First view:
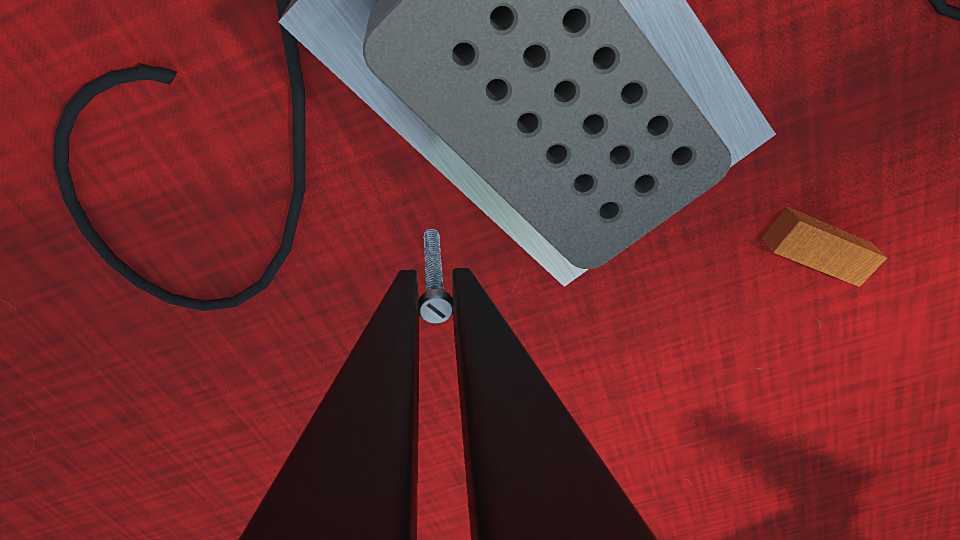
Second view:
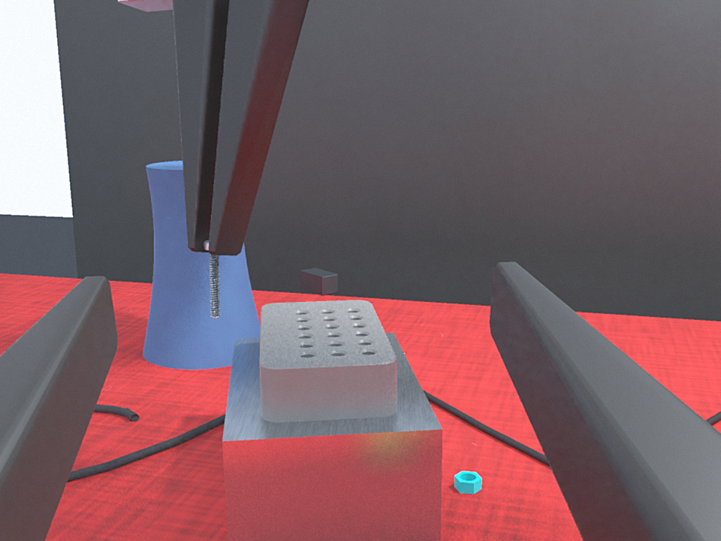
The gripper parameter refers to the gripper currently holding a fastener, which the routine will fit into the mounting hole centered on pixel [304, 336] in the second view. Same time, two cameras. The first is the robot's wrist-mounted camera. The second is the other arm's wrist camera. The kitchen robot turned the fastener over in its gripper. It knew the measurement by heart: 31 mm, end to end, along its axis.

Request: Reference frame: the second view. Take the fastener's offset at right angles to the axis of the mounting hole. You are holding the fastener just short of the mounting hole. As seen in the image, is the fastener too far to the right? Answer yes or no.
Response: No
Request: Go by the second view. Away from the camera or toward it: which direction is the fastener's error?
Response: Away from the camera.
